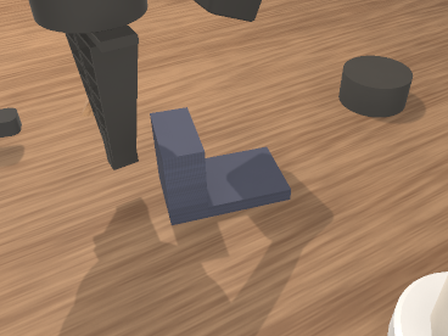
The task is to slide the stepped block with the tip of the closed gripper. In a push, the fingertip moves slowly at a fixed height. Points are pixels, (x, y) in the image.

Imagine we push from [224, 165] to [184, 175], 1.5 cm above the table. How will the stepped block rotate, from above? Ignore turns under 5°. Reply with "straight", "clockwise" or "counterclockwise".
counterclockwise
